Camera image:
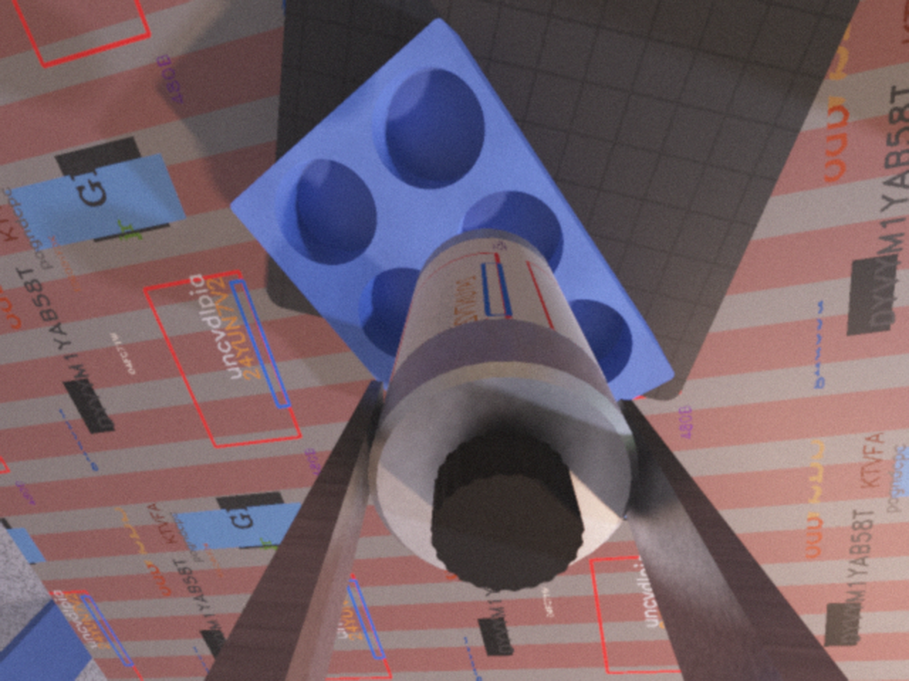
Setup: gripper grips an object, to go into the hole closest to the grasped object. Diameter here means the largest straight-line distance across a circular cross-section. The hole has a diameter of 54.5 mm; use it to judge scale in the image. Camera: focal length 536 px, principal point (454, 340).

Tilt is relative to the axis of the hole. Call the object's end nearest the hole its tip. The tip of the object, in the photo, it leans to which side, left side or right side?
left
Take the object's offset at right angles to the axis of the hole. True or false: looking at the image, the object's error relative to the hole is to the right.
False
